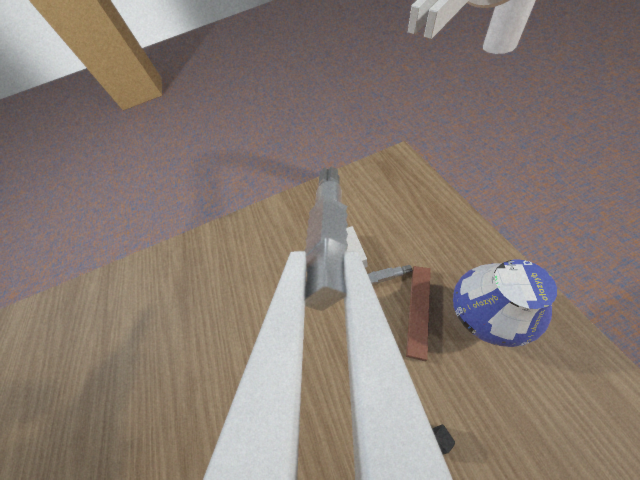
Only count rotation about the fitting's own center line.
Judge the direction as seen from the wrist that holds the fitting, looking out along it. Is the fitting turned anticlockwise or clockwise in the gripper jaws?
Clockwise
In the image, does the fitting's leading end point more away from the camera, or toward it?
Away
